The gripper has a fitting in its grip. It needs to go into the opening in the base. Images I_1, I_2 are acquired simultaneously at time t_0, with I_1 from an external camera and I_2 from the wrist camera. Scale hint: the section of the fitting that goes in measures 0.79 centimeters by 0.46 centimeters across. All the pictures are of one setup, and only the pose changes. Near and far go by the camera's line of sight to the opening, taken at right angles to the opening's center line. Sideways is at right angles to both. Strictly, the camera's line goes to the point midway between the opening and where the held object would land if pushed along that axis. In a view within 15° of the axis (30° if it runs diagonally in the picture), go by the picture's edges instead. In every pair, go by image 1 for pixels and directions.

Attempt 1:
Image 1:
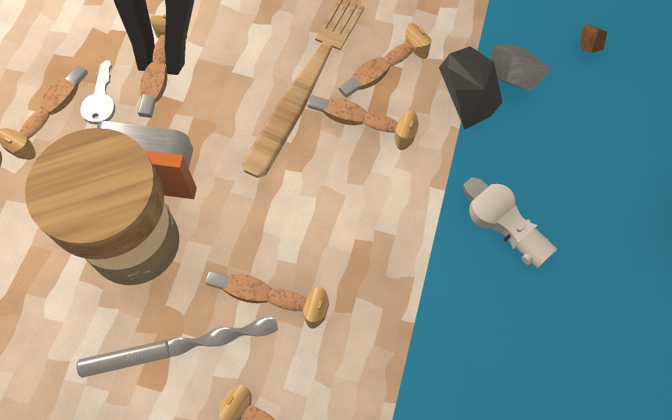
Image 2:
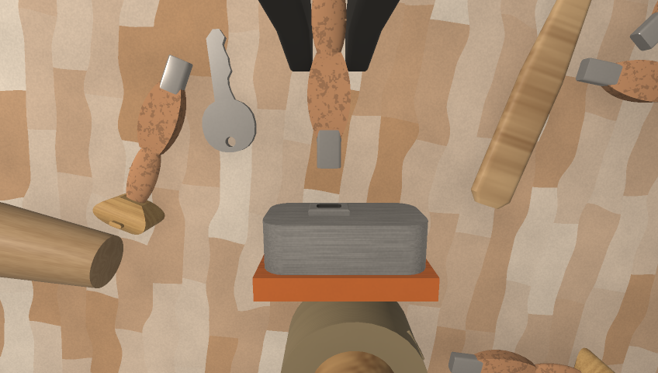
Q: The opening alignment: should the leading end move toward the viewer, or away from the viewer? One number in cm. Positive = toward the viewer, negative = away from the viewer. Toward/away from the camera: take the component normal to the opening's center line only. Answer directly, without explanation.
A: 0.00
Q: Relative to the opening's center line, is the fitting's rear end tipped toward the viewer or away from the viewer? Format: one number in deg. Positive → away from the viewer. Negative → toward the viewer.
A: 0
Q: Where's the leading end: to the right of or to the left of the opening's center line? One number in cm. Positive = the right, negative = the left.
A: 0.00
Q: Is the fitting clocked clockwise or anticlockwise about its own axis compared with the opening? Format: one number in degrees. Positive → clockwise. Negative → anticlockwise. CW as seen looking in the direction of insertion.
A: 0
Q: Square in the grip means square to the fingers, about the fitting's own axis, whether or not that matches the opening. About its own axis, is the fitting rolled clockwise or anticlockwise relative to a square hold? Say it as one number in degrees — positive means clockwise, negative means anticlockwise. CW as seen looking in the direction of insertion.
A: 0
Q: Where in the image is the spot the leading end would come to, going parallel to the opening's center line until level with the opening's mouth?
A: (139, 134)

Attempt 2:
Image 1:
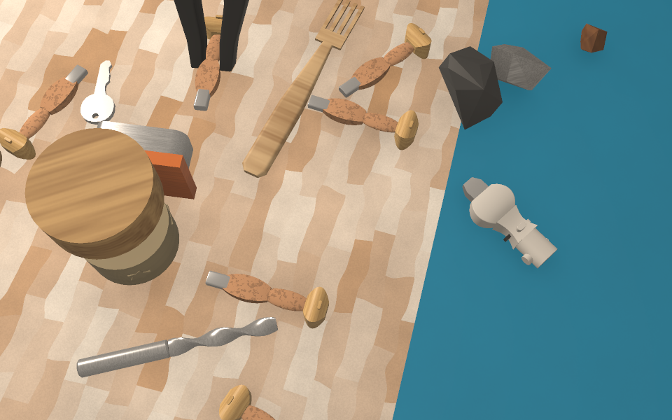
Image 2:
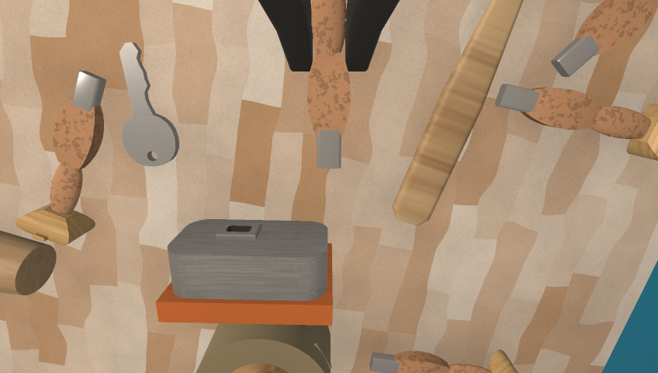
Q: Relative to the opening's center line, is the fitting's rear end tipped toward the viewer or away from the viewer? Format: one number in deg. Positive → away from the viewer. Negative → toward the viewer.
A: 6
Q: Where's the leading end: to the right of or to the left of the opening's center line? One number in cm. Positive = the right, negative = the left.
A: 2.95
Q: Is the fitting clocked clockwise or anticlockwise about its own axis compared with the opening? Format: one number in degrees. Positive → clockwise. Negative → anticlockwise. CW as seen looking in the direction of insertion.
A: 0
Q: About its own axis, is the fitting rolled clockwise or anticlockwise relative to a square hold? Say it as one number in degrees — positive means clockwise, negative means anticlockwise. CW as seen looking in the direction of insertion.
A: 0
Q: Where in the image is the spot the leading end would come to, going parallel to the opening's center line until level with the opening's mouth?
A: (192, 141)

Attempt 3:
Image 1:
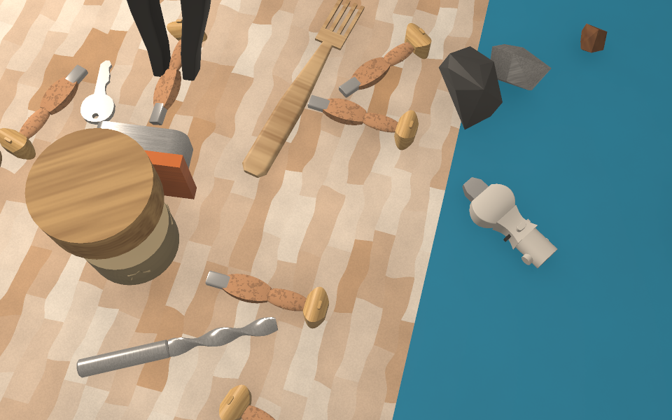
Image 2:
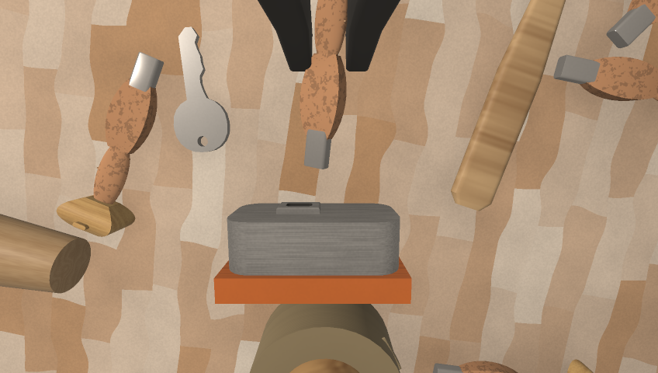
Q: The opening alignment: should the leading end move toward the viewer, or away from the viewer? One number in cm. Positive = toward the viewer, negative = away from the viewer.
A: 0.38
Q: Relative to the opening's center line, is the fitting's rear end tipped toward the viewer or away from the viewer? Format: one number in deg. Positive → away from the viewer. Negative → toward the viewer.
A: -8
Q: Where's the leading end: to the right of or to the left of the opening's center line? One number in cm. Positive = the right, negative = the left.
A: 0.71
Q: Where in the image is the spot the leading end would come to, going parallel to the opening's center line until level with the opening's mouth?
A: (150, 141)

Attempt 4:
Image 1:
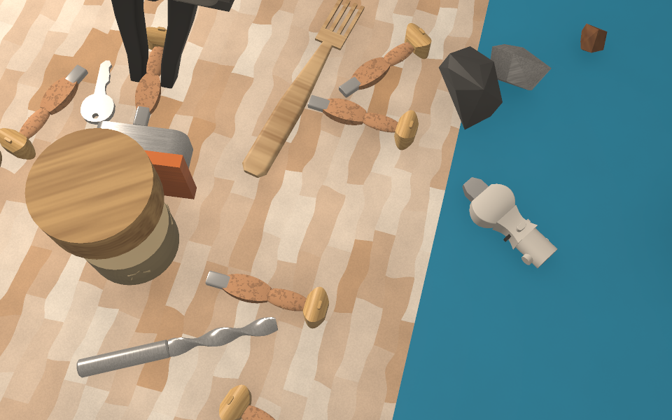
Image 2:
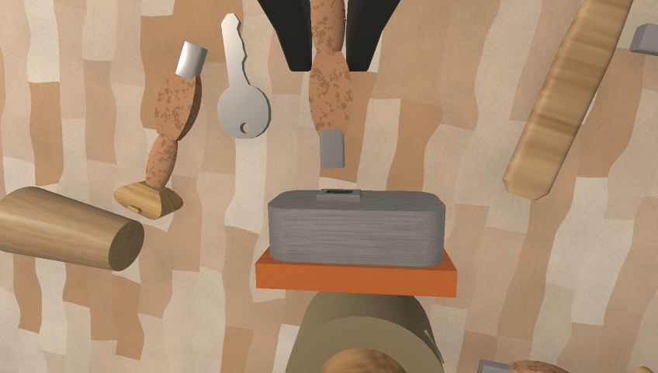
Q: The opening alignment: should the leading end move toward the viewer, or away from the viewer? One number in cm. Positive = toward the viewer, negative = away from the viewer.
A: 0.46
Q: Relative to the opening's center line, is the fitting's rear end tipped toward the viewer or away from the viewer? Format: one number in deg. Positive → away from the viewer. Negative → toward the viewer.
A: 2
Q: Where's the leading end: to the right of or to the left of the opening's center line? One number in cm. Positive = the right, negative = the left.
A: -0.10
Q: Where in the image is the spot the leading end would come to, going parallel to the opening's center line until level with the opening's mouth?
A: (136, 137)

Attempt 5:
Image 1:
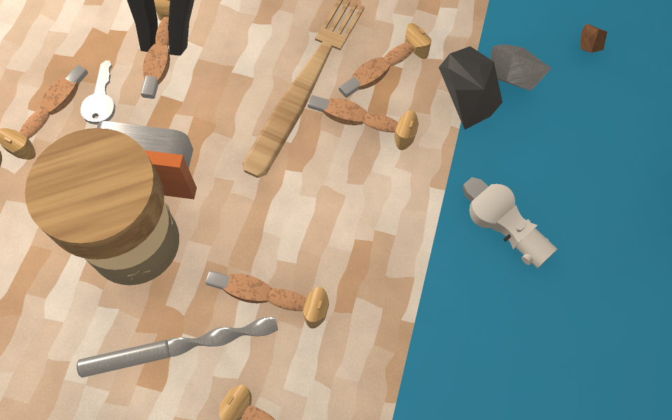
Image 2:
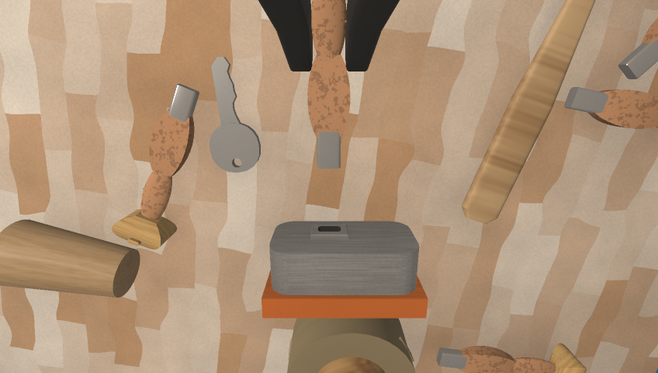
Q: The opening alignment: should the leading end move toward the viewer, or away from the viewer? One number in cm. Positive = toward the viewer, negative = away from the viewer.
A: -0.29
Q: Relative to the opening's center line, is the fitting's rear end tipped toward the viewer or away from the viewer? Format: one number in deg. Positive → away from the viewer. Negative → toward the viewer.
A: 0
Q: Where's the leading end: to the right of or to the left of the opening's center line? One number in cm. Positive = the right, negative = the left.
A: -0.13
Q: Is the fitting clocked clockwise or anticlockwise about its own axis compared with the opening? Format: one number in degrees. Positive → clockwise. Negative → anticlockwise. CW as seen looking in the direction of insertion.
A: 0
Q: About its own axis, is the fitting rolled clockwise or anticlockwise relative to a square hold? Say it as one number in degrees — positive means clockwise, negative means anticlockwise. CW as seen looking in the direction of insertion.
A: 0
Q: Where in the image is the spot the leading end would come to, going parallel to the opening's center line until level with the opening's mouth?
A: (137, 132)

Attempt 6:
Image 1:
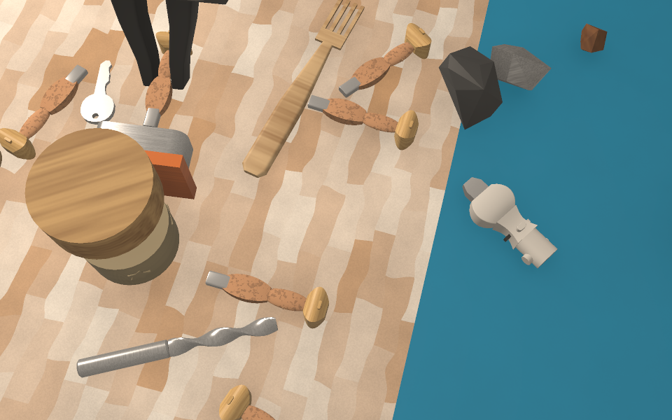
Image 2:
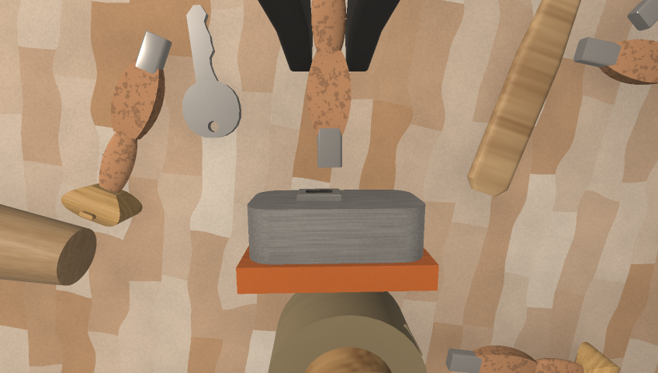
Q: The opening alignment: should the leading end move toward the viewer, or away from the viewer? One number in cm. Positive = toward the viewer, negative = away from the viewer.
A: 0.22
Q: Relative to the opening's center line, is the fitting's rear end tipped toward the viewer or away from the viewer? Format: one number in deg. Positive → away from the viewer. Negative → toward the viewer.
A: 3
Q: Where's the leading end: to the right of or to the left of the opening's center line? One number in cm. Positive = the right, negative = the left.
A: 0.45
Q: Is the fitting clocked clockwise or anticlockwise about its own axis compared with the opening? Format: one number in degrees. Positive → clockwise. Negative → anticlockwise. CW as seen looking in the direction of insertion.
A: 2
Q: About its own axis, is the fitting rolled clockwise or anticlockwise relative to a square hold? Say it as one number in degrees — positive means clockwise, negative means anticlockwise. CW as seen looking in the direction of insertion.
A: 0
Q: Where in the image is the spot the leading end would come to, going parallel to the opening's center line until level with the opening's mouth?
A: (146, 138)
